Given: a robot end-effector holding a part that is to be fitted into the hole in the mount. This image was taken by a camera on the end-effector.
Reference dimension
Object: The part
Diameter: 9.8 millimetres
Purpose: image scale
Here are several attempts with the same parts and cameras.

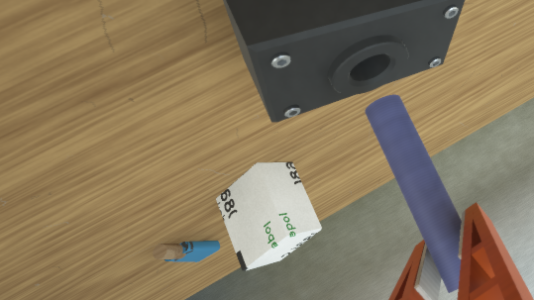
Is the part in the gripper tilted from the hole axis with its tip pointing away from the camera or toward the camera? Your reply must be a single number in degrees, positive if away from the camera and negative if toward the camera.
-2.3

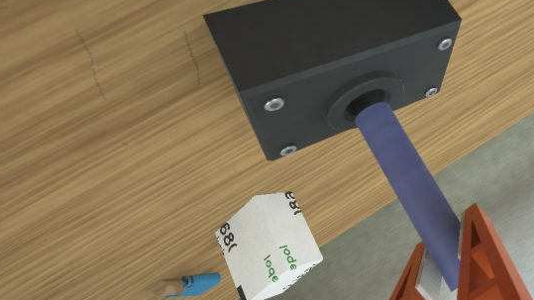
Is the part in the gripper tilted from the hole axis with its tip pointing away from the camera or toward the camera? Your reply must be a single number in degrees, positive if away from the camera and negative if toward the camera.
0.0

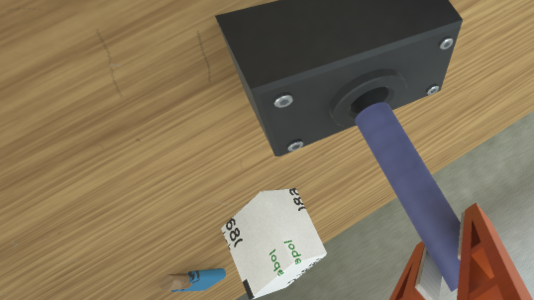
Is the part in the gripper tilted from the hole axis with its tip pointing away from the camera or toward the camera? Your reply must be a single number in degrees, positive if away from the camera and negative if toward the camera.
0.0

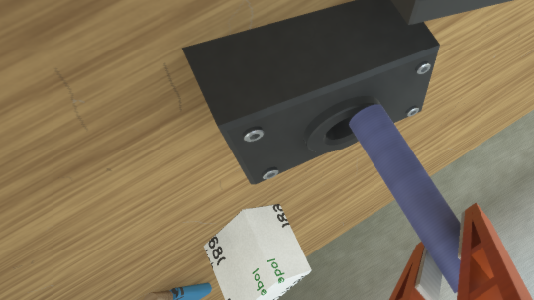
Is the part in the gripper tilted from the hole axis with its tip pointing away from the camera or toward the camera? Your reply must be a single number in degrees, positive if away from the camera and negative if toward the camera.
-1.8

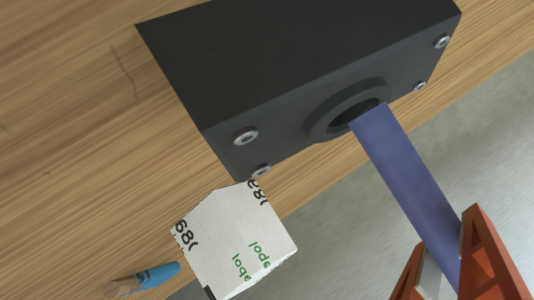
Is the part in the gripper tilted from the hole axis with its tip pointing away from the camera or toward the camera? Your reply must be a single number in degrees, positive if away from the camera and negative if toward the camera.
-13.7

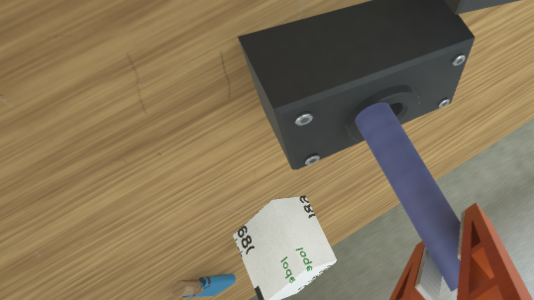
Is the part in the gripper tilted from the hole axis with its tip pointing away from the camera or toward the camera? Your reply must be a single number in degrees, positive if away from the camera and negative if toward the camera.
0.0

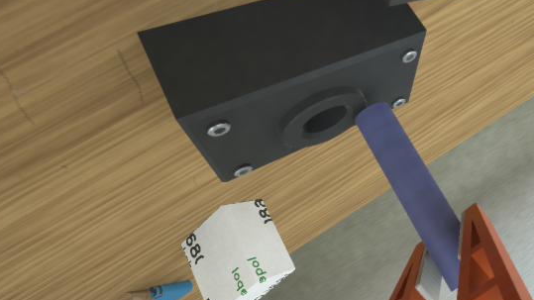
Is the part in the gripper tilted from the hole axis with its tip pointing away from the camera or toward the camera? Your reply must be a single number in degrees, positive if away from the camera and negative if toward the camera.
2.3
